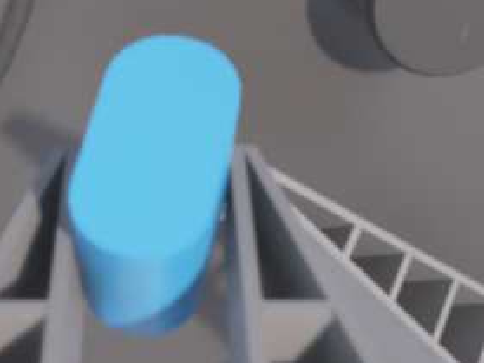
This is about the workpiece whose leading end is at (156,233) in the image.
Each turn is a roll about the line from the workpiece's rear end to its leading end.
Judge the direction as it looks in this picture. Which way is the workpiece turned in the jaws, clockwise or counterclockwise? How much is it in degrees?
13° clockwise
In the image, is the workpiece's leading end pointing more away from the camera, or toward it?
away
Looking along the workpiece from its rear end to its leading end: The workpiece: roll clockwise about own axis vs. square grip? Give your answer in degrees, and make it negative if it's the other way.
+13
